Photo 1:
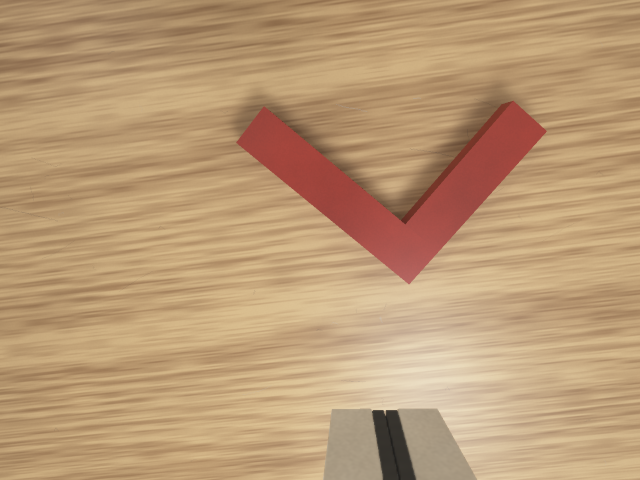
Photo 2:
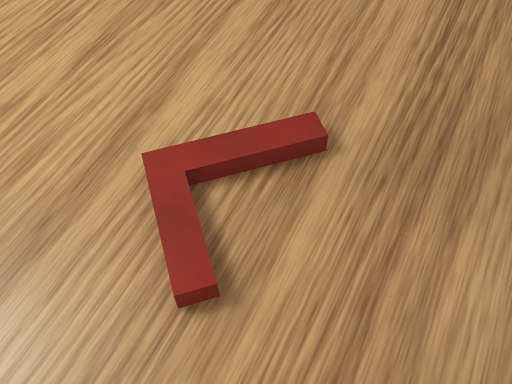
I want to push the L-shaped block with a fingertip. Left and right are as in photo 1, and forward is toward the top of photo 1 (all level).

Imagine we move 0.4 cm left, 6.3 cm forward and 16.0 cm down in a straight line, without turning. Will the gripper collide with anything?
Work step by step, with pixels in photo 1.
Path of the gripper's tip: (384, 453) to (342, 149)
Height above the table: 15.6 cm to -0.3 cm
After 15.4 cm, a finger hits the L-shaped block at (340, 180).
Answer: Yes
